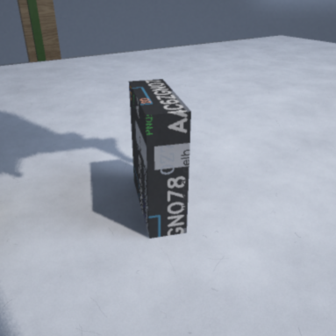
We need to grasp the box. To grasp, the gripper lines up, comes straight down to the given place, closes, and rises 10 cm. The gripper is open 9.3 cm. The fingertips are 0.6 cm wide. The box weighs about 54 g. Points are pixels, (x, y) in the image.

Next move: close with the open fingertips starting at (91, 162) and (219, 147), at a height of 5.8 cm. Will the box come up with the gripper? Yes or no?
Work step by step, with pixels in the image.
Way in: clear.
The fingers overlap it by 3.7 cm from their tips.
Width at the pads: 2.8 cm
Once gripped, the pads press on it head-on.
Weight: about 54 g
Center of mass: (156, 153), 2.1 cm horizontally from the middle of where it's gripped
The pads can hold that.
Answer: Yes
